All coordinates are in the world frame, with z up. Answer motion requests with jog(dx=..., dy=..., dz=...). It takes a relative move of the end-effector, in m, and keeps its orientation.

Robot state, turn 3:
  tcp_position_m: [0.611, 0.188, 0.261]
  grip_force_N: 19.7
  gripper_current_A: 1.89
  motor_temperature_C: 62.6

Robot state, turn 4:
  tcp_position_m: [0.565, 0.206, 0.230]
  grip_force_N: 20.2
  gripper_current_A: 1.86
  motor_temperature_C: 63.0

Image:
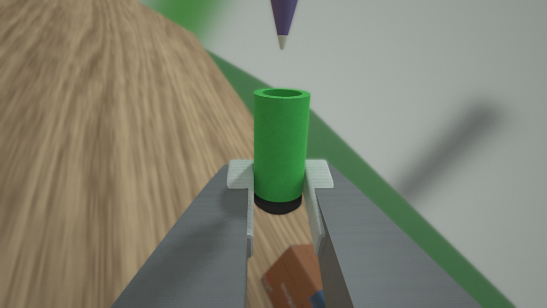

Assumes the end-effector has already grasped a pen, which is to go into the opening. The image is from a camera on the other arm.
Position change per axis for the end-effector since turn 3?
[-0.046, 0.018, -0.031]

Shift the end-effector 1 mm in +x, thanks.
jog(dx=0.001, dy=0.000, dz=0.000)
